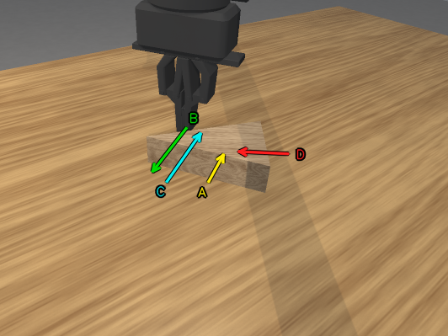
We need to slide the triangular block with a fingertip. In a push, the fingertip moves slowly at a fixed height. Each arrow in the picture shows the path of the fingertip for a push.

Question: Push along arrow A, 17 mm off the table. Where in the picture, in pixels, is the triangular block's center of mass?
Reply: (224, 153)

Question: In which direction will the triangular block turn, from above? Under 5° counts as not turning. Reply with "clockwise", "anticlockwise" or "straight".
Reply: straight
